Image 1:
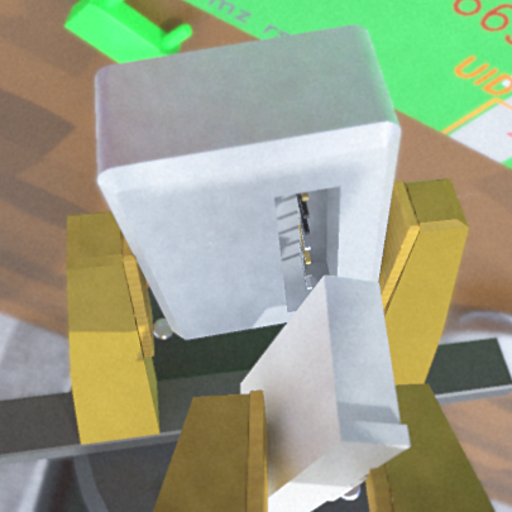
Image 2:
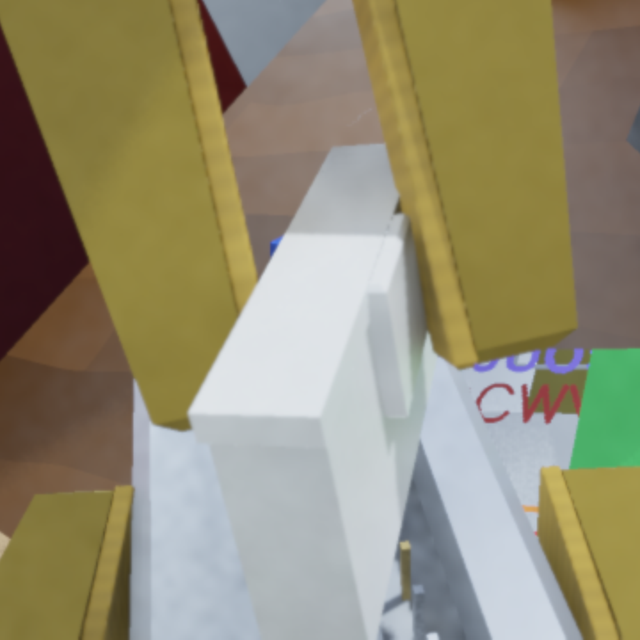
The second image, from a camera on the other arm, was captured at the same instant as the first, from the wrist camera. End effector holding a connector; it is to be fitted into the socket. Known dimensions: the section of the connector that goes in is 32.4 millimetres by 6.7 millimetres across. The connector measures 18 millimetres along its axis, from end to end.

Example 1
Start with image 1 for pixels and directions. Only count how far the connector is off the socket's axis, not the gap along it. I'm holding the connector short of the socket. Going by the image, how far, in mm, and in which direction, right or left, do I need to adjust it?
3 mm, right
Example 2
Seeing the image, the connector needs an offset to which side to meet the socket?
The right
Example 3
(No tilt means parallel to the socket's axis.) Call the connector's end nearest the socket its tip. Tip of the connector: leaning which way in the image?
Right
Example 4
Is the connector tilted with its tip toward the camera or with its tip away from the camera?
It's tilted 5° with its tip away from the camera.
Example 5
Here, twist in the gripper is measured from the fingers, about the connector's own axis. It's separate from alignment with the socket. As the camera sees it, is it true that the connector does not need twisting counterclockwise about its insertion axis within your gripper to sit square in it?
No
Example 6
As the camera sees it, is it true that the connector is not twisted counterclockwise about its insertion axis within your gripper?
Yes
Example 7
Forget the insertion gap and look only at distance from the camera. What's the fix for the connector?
Move it toward the camera.
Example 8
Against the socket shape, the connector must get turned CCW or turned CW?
CCW
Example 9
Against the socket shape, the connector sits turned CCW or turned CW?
CW
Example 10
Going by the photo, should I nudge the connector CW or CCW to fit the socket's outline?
Nudge it 22° CCW.
